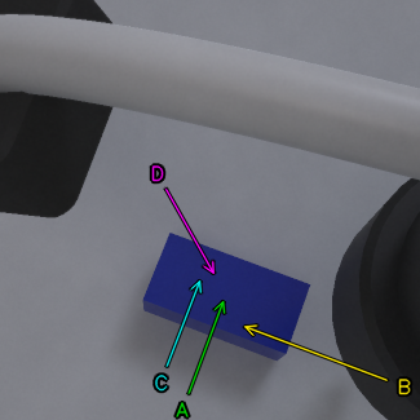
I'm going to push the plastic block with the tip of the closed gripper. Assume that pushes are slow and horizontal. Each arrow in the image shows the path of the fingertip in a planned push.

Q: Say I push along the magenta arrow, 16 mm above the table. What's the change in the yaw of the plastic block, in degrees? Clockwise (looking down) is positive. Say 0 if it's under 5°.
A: -17
